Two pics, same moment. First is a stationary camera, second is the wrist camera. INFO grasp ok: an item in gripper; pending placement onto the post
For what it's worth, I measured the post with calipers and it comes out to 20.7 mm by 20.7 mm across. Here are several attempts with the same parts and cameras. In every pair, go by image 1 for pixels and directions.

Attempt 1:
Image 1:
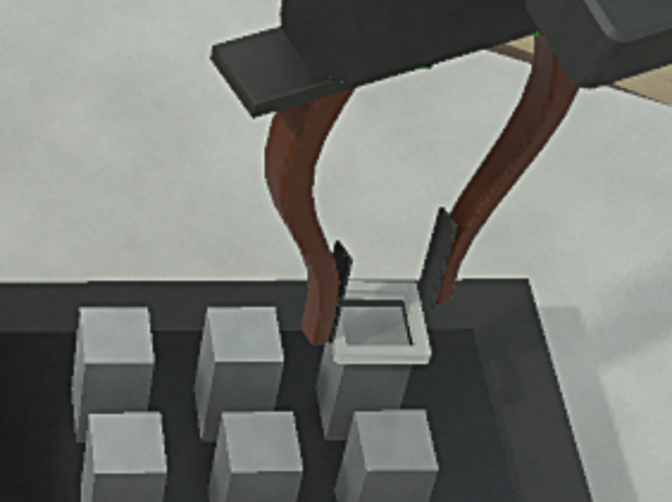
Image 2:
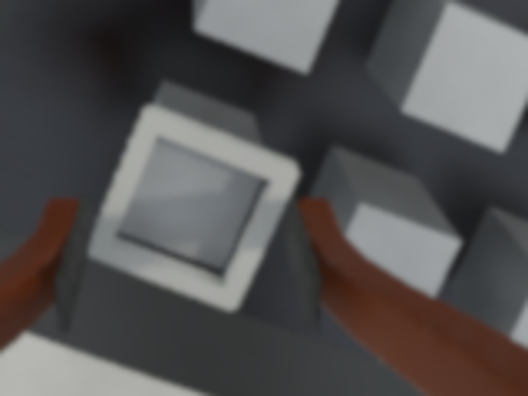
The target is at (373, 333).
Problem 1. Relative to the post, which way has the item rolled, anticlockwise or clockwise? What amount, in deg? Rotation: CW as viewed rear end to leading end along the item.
1° clockwise
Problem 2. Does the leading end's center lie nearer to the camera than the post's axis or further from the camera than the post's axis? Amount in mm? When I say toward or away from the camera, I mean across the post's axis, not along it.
0.1 mm nearer
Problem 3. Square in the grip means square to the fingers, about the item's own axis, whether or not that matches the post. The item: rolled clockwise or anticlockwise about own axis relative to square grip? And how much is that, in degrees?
22° clockwise

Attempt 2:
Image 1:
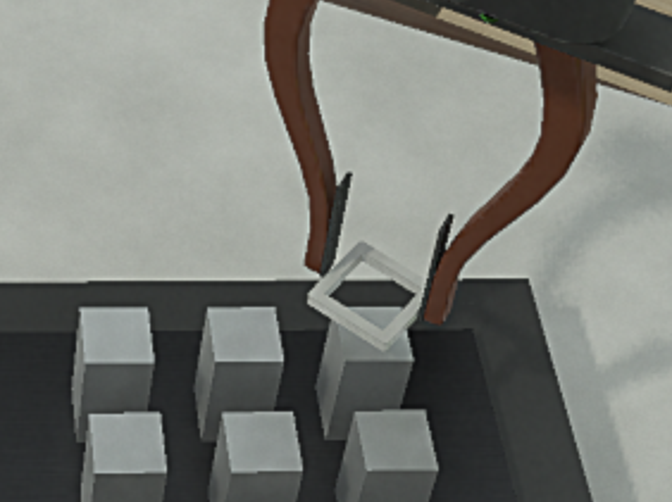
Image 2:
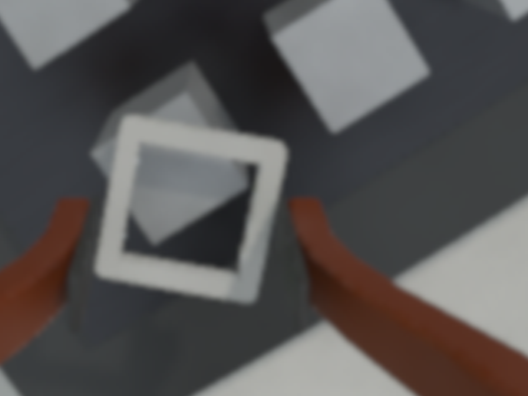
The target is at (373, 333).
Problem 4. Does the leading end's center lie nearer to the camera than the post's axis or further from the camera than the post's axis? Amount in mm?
5.2 mm further
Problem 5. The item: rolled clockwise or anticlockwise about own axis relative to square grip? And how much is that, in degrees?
10° clockwise

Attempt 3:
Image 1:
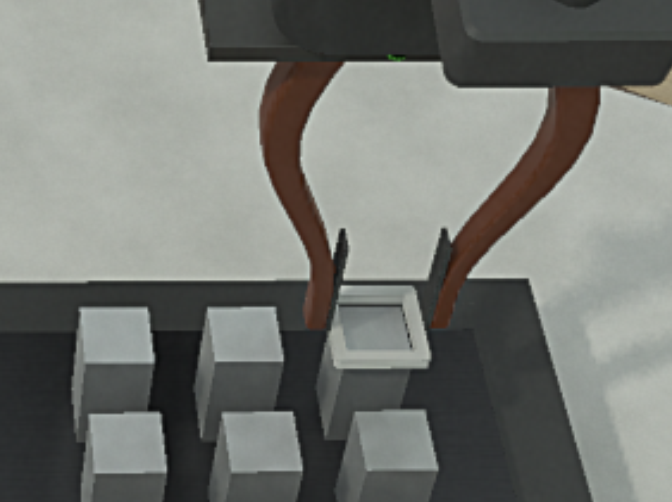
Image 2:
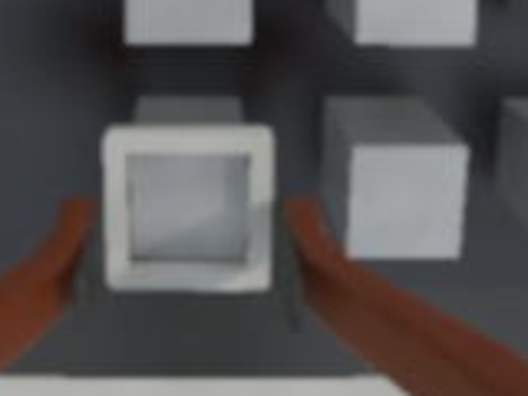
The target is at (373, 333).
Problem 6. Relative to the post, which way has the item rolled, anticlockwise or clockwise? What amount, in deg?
0°
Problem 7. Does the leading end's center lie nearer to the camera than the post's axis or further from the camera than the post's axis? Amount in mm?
0.0 mm
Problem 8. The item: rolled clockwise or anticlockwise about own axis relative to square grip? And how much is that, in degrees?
0°

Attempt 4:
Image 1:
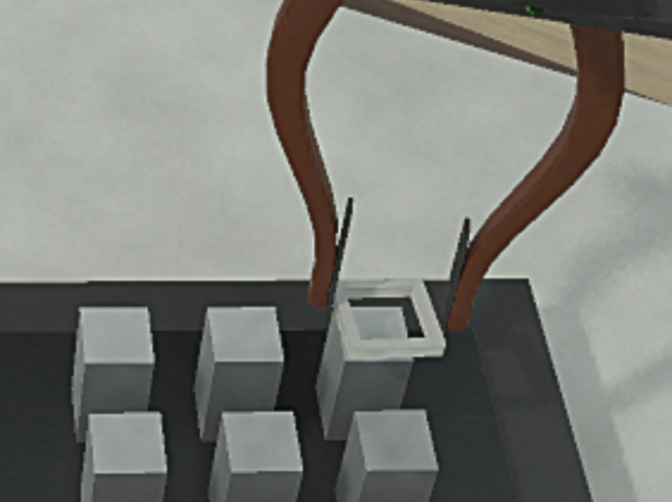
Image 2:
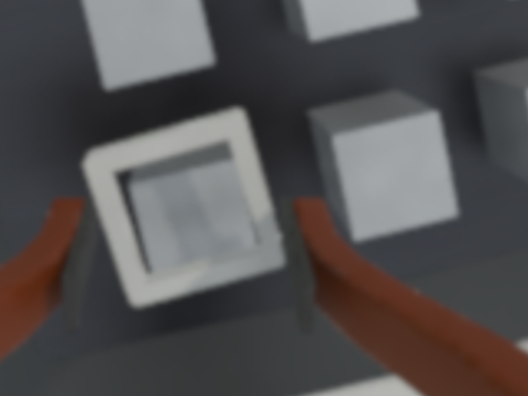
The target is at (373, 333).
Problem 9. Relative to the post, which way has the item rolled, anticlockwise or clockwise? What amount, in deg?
3° anticlockwise
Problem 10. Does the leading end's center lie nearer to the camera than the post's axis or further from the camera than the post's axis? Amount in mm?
6.2 mm nearer
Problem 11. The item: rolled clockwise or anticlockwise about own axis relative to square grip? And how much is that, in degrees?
17° anticlockwise

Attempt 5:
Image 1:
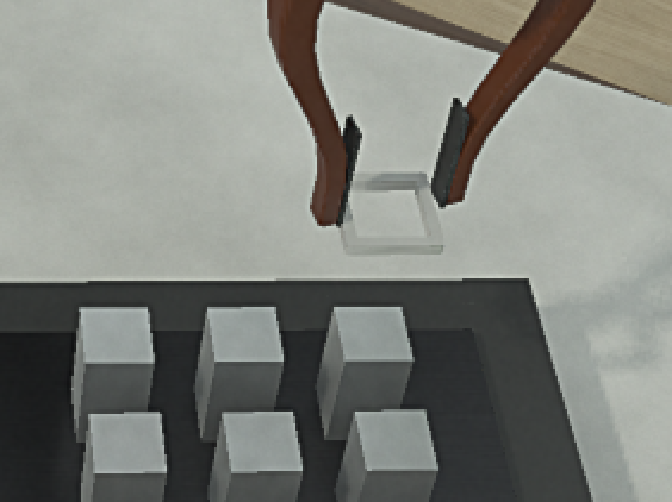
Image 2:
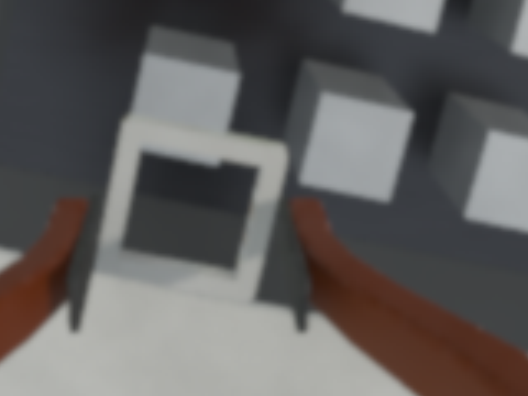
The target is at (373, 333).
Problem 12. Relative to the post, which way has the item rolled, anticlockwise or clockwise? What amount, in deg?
1° anticlockwise
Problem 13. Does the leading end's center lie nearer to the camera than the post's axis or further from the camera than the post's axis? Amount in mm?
4.4 mm further
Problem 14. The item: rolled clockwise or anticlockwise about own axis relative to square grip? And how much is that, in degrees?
12° clockwise

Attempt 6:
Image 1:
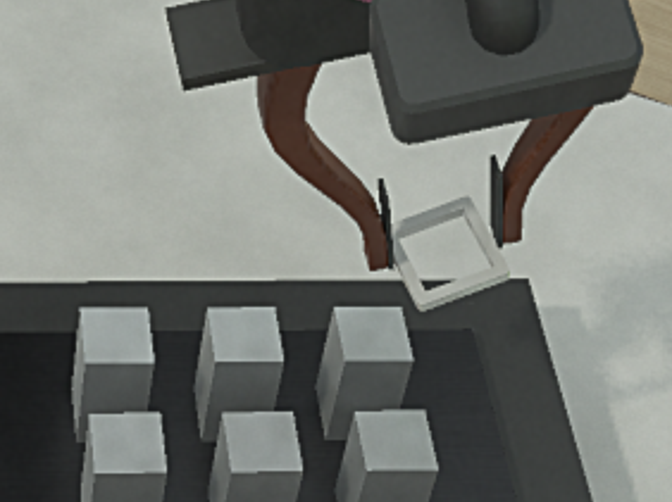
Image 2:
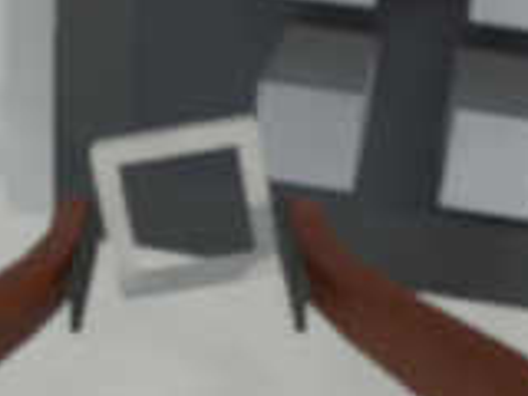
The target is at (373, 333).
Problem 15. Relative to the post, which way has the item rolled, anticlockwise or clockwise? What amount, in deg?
14° anticlockwise
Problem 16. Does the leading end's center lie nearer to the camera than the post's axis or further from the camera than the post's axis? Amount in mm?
7.7 mm further
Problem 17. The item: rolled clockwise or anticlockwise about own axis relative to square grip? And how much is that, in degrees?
10° anticlockwise
